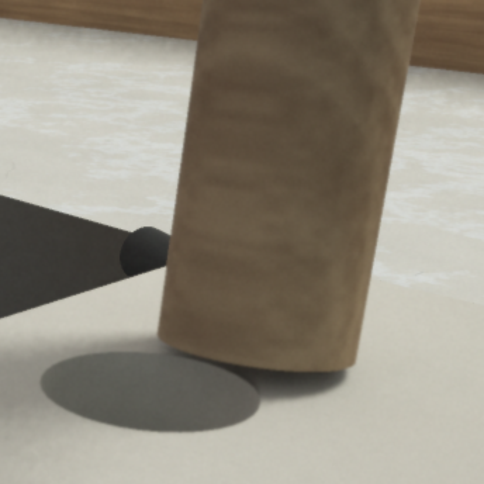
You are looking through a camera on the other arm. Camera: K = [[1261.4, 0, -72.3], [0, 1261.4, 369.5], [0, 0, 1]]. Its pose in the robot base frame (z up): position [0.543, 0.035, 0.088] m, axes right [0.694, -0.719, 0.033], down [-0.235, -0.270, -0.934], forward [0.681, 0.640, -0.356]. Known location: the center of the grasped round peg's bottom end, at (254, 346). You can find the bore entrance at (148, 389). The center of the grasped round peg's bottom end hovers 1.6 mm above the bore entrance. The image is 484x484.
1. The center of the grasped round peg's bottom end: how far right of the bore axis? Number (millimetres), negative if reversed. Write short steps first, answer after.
Tip at (254, 346), bore at (148, 389)
Gap along the axis ≈ 1.6 mm
Pushed straight in, it lands at (252, 361)
Its miss has a component of 99.8 px right
Scale that way ≈ 10.65 px/mm
Offset = 99.8 / 10.65 = 9.4 mm
So: 9.4
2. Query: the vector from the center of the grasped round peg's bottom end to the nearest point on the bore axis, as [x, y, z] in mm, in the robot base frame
[-14.2, 2.6, 0.0]
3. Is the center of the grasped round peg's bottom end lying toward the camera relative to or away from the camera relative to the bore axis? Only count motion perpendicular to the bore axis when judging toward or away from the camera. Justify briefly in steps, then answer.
Tip at (254, 346), bore at (148, 389)
Gap along the axis ≈ 1.6 mm
Pushed straight in, it lands at (252, 361)
Its miss has a component of 39.3 px away from the camera
Scale that way ≈ 3.58 px/mm
Offset = 39.3 / 3.58 = 11.0 mm
So: away
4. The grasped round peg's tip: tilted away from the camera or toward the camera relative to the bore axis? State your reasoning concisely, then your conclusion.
If it were straight, the grasped round peg would be seen about 71° from end-on
It's seen about 79° from end-on
Its top leans 79 - 71 = 8° away from the camera, so its tip points toward the camera
So: toward
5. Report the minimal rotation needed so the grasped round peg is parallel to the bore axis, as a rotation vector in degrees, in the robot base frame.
[2, -7, 0]
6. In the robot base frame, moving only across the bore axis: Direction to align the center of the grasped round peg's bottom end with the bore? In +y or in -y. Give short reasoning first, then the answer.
Move right ≈ -9.4 mm, along [0.50, -0.86, 0.00]
Move away from the camera ≈ -11.0 mm, along [0.86, 0.50, 0.00]
y: -9.4 × -0.86 + -11.0 × 0.5 = 2.6 mm
So: +y
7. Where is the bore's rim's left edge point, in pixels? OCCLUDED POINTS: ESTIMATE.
(41, 376)
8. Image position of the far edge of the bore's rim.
(156, 353)
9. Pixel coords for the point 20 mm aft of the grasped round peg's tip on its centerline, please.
(287, 142)
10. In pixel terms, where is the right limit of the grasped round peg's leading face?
(355, 360)
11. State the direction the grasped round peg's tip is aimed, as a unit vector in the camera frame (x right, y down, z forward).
[-0.09, 0.97, 0.24]
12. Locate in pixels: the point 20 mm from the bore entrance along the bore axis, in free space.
(170, 176)
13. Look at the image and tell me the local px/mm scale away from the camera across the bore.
3.9
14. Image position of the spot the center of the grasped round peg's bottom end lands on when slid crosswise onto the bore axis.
(150, 373)
